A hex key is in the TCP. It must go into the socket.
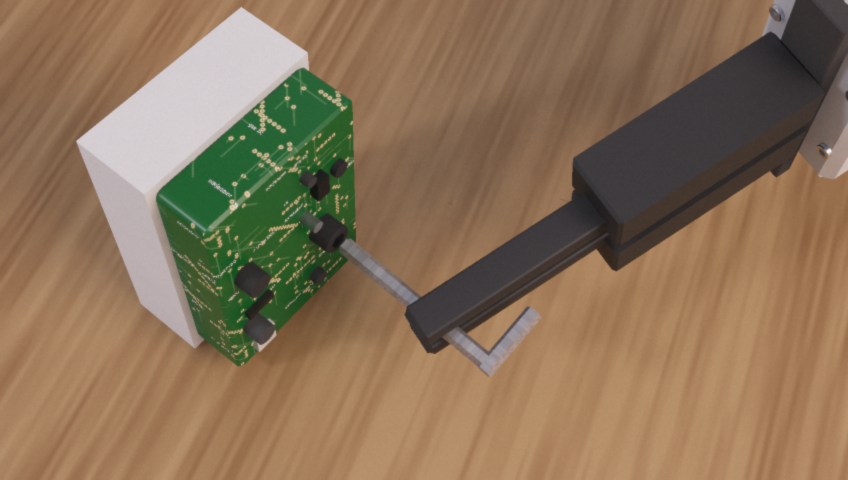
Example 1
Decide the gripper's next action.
Tilt the hex key's rear end 3 degrees up in the image, pivoting on its tip. Turn it 14 degrees clockwise, as seen from its rear end. Then slide it straight in.
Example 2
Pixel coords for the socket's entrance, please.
[338, 240]
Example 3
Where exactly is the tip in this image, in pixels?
[344, 244]
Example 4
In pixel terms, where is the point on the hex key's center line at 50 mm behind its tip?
[480, 357]
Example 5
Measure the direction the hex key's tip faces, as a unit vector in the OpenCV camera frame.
[-0.75, -0.60, 0.30]
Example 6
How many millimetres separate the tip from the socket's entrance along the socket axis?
2.1 mm
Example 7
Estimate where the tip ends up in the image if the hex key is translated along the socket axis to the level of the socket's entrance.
[338, 240]
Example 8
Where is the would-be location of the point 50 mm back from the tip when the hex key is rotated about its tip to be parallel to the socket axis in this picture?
[486, 350]
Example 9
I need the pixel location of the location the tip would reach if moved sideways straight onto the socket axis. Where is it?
[344, 244]
